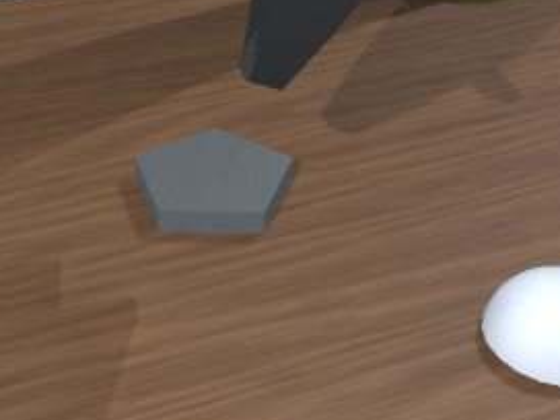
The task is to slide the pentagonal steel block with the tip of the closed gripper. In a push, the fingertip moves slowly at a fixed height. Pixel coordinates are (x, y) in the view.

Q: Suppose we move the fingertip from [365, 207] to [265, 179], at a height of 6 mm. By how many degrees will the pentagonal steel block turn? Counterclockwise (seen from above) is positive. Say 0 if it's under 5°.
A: 13
